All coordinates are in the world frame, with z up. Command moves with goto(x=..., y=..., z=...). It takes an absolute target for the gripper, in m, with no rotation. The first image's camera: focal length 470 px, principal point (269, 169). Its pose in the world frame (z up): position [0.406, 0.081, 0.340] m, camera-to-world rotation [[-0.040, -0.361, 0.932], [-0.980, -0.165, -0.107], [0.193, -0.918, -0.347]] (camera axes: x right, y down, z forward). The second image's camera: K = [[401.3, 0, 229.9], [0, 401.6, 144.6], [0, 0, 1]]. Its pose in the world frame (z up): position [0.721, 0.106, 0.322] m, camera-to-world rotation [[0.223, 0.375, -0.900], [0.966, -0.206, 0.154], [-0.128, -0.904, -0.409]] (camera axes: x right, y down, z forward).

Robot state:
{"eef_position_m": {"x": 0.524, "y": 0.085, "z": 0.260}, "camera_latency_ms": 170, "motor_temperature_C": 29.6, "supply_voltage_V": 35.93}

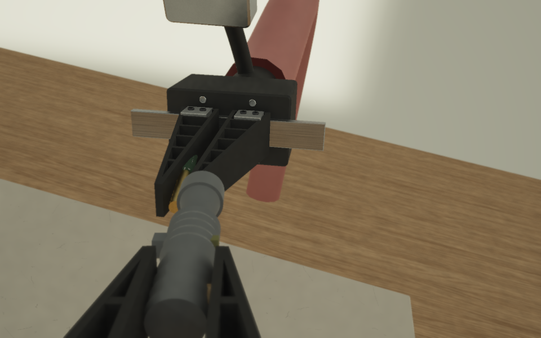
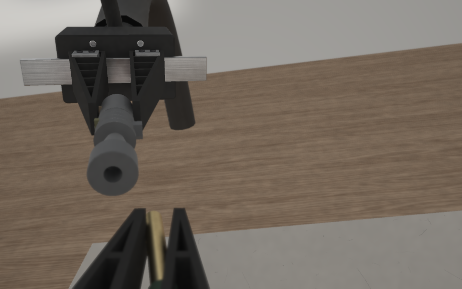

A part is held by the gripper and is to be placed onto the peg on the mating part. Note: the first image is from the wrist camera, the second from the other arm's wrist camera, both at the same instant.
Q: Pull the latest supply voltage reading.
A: 35.93 V
